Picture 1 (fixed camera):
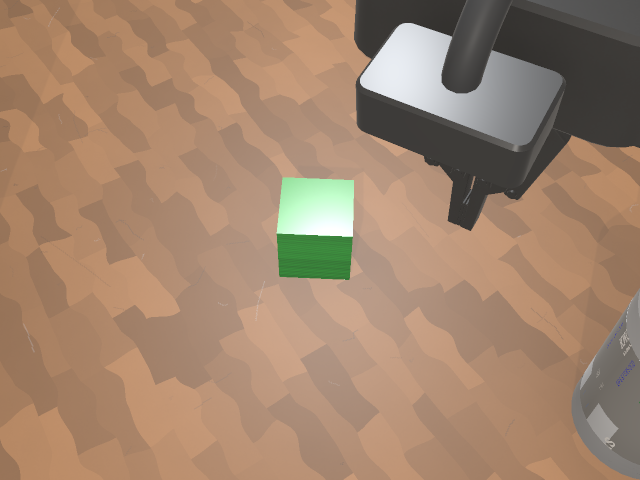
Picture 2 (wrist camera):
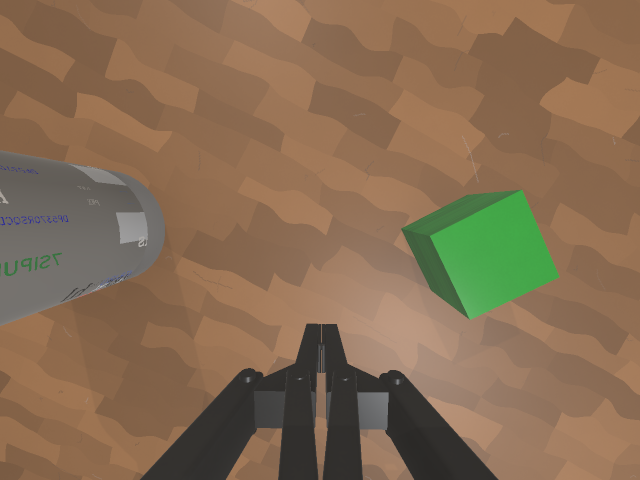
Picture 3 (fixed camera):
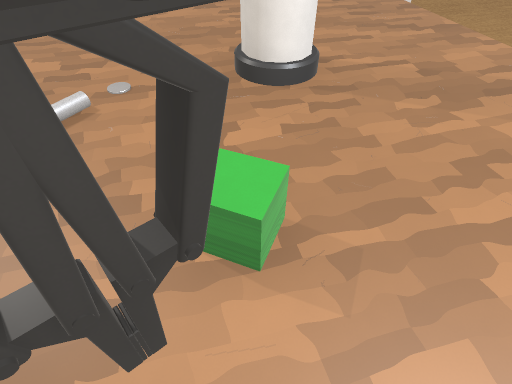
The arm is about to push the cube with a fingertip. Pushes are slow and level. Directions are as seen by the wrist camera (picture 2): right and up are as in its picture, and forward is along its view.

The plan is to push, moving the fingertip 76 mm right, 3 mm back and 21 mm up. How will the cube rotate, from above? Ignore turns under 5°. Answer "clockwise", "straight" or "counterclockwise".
counterclockwise

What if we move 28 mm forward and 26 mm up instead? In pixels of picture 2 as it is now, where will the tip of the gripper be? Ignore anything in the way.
(321, 270)

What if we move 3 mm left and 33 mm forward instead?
(316, 315)

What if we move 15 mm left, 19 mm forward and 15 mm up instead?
(293, 293)

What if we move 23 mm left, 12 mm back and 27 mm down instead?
(264, 414)

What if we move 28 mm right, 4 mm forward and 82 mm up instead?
(382, 156)

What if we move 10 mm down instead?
(321, 357)
